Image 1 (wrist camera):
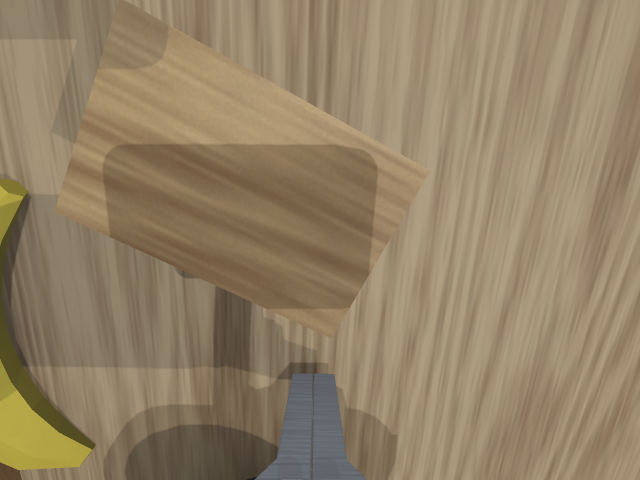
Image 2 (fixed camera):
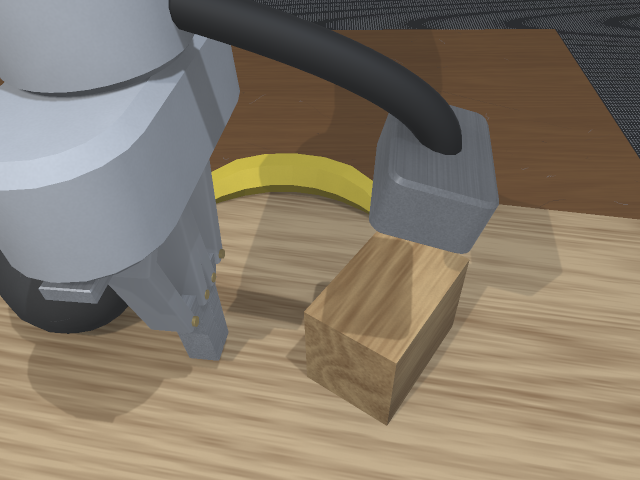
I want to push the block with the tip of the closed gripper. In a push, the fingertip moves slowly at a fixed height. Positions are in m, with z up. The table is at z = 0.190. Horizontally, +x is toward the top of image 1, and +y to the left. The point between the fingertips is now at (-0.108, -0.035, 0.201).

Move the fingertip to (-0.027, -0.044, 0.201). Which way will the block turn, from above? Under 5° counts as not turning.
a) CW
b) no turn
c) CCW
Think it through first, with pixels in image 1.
The push goes from (313, 388) to (337, 200).
In image 1, it goes mostly up.
The center of mass is at (262, 184). Projected to the push's height, it's at (270, 182).
The push's line passes right of the center of mass.
Pushing up, right of the center of mass, turns it counterclockwise.
Answer: c

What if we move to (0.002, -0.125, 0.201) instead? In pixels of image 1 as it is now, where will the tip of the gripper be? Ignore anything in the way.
(570, 116)

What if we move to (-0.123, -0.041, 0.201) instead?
(327, 417)

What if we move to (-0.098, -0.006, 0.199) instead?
(245, 364)

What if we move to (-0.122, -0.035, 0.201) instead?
(313, 414)
